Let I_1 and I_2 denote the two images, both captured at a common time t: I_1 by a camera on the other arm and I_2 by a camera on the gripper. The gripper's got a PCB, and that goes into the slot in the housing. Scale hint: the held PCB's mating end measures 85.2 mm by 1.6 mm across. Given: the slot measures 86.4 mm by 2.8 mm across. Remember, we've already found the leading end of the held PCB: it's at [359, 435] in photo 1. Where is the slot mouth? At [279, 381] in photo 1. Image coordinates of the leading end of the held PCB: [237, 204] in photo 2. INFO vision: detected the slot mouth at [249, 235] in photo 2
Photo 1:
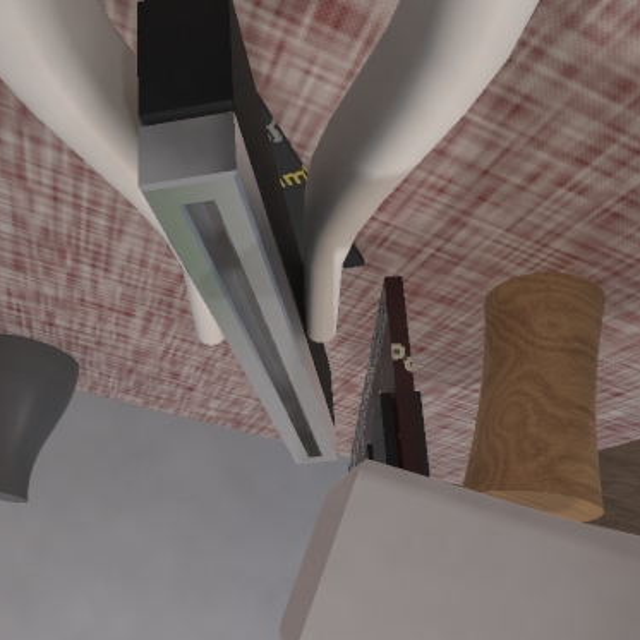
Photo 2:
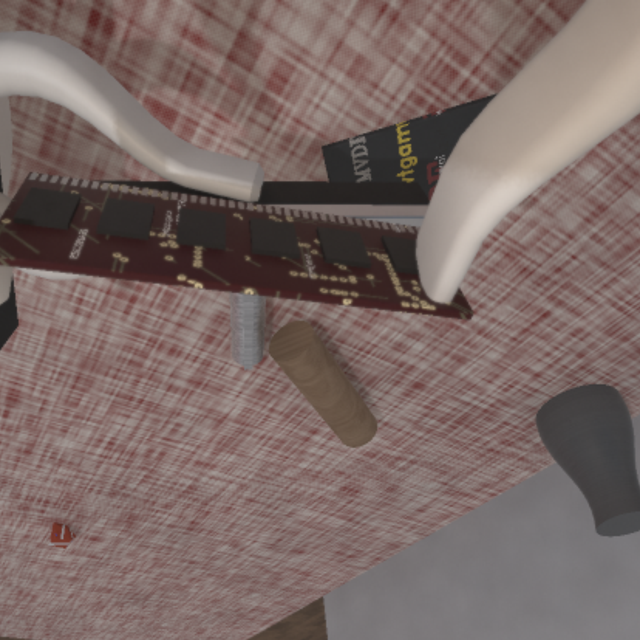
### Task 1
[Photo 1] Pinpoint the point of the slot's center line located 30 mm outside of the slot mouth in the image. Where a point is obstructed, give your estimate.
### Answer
[290, 566]

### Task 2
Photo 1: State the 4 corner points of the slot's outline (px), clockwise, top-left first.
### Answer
[186, 213], [214, 209], [320, 456], [308, 458]

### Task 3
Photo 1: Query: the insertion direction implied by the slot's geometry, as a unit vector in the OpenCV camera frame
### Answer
[-0.07, -0.97, 0.25]

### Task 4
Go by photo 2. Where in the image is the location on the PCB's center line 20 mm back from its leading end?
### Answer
[239, 246]

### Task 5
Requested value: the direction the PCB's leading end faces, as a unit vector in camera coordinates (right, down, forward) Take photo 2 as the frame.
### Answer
[-0.07, -0.69, 0.72]

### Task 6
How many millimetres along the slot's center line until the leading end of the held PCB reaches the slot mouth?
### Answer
11.6 mm

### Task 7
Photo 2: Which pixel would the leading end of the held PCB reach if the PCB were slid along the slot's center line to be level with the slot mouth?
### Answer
[236, 184]

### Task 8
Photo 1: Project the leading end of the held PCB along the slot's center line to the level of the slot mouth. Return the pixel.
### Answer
[353, 365]

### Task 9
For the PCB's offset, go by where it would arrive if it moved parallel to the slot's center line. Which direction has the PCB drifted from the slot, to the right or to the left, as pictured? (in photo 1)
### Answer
It has drifted to the right.

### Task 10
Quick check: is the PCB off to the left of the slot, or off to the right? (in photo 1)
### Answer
It's off to the right.

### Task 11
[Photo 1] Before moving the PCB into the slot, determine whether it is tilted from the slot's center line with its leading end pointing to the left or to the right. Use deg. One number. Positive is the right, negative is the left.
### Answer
0

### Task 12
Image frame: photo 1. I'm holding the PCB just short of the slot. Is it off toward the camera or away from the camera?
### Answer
It's off toward the camera.

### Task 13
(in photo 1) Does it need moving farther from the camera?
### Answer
Yes.

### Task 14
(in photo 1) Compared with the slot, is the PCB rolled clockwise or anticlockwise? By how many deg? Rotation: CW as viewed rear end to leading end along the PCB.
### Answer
8° clockwise

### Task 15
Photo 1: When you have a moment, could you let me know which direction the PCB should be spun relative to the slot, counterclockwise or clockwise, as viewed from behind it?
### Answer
Counterclockwise

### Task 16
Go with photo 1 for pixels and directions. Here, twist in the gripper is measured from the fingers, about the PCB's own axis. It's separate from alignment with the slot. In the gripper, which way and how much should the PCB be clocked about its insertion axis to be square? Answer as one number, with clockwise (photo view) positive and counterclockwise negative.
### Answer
-8°

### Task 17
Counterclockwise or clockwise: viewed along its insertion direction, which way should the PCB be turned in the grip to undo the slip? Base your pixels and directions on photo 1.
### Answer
It should be turned counterclockwise in the grip.
